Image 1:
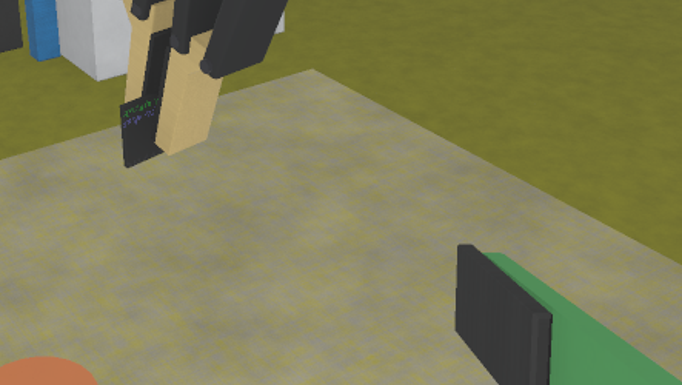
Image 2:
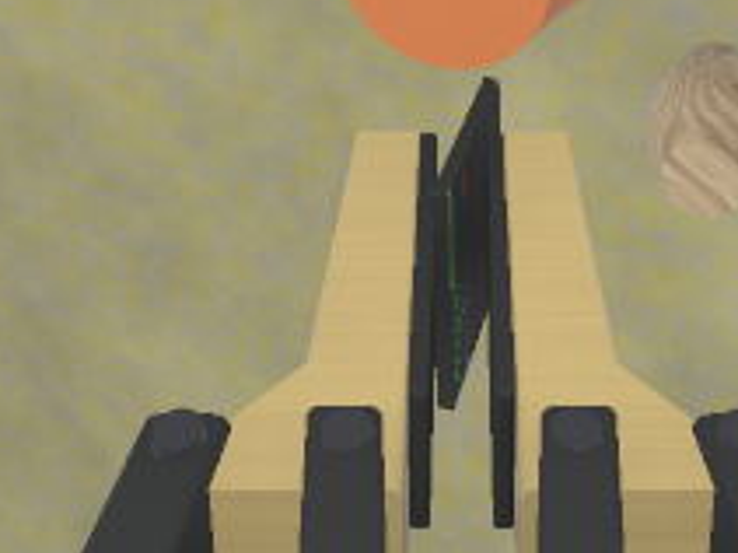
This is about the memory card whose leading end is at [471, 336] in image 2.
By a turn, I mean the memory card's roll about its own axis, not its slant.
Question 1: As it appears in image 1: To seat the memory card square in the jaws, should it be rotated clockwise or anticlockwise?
clockwise
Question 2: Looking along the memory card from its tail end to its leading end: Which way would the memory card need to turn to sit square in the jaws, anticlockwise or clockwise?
anticlockwise
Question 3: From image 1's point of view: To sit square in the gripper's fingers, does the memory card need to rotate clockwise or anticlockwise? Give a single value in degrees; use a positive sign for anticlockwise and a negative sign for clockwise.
-15.9
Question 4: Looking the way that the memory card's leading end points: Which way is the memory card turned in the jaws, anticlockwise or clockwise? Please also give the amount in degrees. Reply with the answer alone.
clockwise, 15.9 degrees
